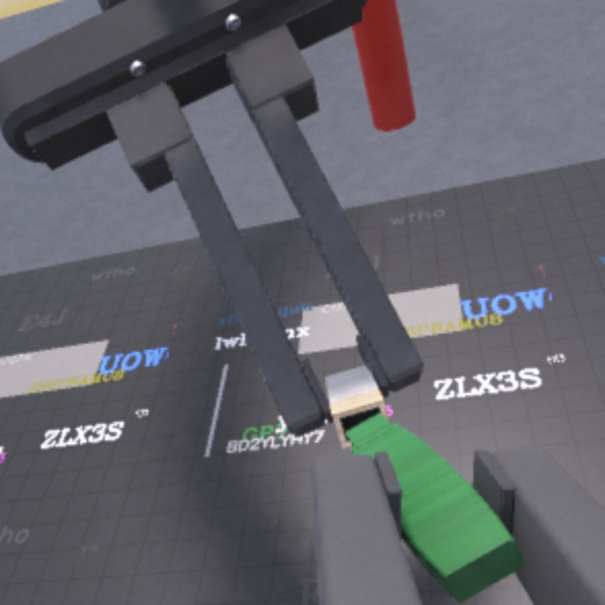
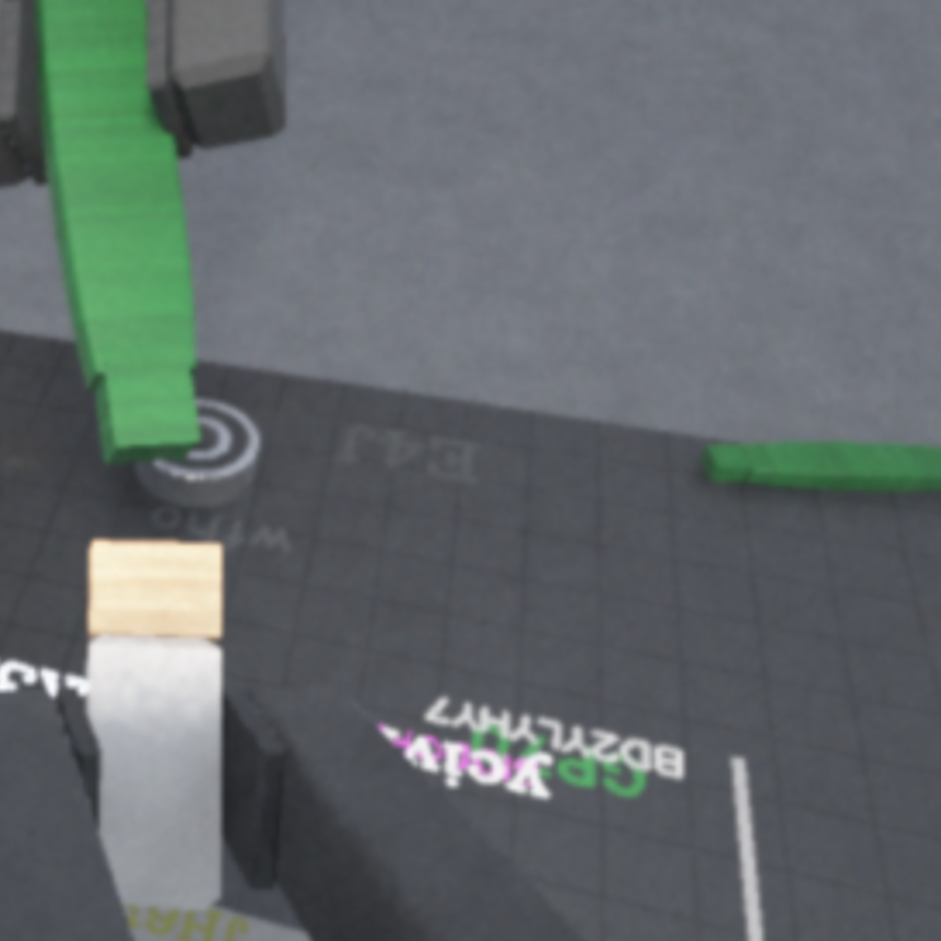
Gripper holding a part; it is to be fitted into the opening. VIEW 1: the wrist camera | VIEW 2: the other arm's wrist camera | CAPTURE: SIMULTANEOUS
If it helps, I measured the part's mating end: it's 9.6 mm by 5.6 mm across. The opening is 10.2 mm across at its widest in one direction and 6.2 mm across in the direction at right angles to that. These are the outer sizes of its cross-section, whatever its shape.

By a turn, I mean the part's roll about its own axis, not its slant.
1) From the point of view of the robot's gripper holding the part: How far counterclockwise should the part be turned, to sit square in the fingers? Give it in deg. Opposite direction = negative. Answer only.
-27

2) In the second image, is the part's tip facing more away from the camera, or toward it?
Toward
